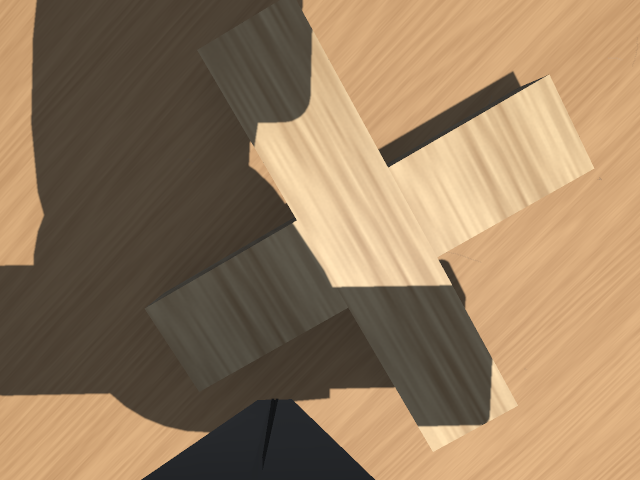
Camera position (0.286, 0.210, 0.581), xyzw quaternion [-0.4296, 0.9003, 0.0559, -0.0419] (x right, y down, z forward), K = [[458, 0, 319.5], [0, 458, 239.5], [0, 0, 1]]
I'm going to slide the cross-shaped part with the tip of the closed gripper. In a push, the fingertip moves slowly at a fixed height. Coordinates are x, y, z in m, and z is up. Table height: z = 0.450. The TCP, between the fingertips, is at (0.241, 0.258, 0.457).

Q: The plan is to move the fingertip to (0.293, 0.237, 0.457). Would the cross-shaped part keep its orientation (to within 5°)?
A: No.

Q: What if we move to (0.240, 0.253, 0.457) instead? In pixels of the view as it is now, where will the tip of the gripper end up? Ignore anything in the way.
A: (292, 401)

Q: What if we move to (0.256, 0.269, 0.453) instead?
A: (216, 385)
